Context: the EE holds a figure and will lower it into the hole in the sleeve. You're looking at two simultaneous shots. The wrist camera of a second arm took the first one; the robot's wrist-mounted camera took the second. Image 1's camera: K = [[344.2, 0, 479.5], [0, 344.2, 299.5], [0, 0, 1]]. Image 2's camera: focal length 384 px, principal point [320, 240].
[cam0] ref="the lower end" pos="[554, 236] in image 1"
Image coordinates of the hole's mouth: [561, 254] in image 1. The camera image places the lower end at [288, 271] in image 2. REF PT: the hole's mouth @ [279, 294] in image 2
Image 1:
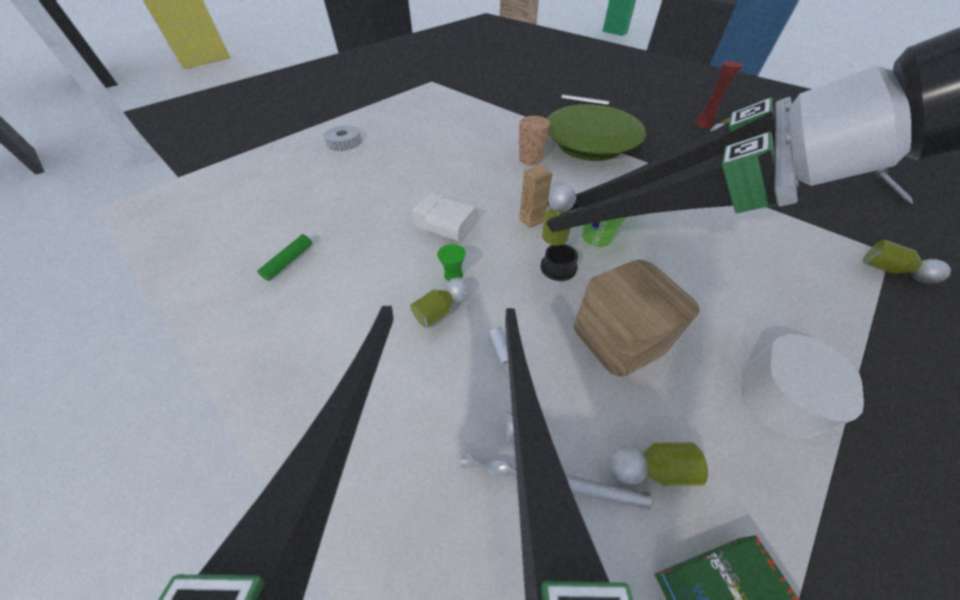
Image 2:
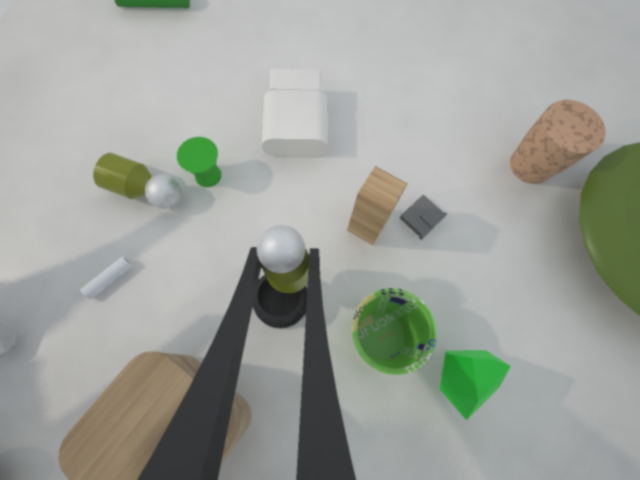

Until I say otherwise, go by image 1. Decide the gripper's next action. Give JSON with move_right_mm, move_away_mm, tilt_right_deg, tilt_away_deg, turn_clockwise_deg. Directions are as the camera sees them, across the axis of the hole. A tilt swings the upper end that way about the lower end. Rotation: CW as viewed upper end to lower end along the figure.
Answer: {"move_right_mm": 8.0, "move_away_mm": -6.6, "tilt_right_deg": 1, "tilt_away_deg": 2, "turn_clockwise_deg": 0}
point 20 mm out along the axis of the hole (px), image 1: [566, 234]
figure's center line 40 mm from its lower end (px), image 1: [563, 192]
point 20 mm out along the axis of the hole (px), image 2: [275, 286]
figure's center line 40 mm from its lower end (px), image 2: [280, 244]
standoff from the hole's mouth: 11 mm
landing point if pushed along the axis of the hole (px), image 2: [289, 276]
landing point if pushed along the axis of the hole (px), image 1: [552, 246]
